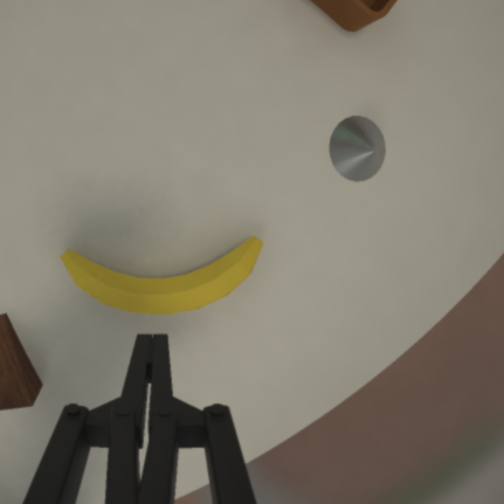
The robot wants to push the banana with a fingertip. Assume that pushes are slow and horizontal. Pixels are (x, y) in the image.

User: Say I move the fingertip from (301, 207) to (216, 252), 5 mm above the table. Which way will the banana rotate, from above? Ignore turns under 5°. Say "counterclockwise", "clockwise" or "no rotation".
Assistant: no rotation

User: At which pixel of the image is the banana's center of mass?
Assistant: (162, 285)

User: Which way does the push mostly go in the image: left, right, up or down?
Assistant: left
